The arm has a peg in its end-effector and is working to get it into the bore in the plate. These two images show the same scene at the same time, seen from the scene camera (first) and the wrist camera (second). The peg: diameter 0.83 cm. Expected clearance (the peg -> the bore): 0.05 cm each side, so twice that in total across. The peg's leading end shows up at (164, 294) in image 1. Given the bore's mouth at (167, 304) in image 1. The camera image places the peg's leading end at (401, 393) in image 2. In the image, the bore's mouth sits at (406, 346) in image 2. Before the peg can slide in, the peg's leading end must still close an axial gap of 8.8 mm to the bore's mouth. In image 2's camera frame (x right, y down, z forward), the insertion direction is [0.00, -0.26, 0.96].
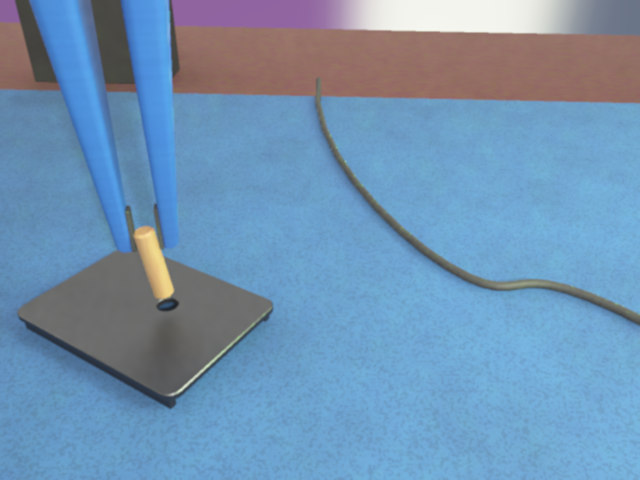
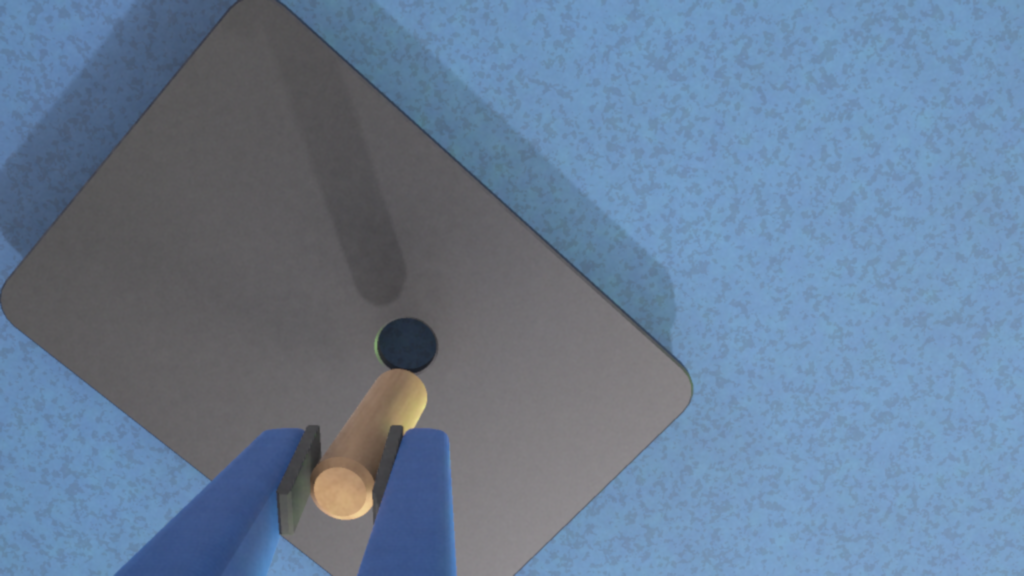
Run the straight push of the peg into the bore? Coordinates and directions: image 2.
No. Tilt the peg's tail end 7° right and 2° toward the camera, pivoting on its tip. Shift the peg 1.2 mm left and 4.1 mm toward the camera. Then push it straight in.
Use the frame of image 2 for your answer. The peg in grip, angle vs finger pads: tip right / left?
right
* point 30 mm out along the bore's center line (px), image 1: (158, 246)
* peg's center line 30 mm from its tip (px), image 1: (144, 235)
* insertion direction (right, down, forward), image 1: [-0.02, 0.85, 0.53]
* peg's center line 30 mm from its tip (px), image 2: (344, 484)
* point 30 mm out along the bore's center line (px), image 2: (383, 423)
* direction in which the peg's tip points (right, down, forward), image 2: [0.12, -0.27, 0.96]
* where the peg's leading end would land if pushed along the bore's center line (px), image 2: (406, 372)
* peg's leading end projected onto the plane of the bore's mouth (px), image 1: (167, 310)
